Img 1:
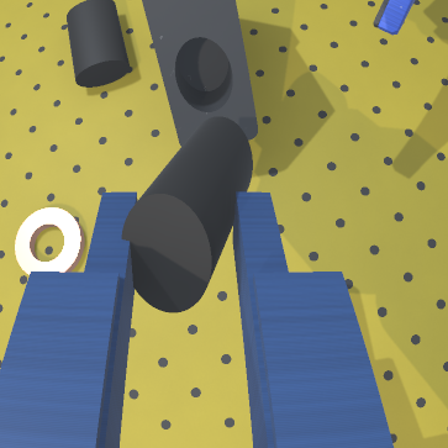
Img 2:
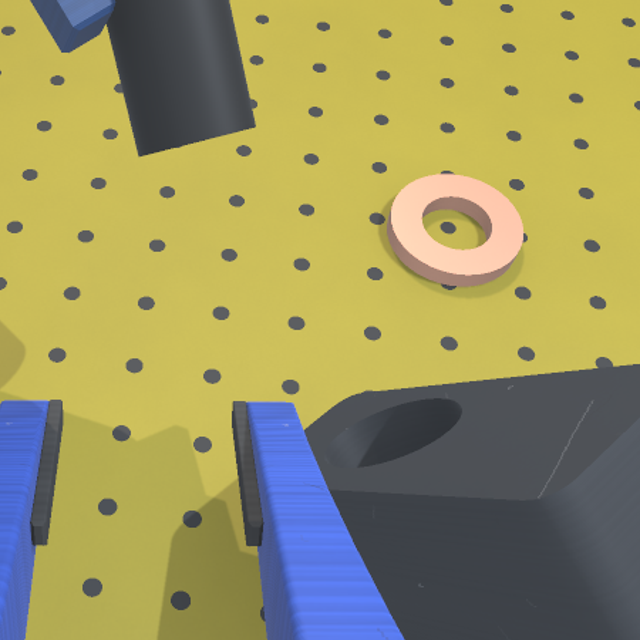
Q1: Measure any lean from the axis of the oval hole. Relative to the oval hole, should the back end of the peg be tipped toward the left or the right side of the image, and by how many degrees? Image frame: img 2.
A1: Toward the left side, 18 degrees
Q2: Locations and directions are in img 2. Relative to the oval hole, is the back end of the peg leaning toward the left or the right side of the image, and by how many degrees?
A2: Toward the right side, 18 degrees
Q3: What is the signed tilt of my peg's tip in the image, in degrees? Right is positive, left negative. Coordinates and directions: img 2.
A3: -18°
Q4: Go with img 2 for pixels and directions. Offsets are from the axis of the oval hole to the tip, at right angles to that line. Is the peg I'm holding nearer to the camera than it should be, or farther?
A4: It's farther than it should be.
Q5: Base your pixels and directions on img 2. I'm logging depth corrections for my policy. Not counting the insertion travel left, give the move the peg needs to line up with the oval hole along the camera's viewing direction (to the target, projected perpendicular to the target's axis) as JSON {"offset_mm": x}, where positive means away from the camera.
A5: {"offset_mm": -3.2}
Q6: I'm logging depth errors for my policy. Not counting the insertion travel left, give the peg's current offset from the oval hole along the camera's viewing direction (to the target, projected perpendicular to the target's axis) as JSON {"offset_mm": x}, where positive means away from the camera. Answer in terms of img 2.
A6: {"offset_mm": 3.2}
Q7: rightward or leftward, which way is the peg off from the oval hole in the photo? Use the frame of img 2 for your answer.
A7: leftward
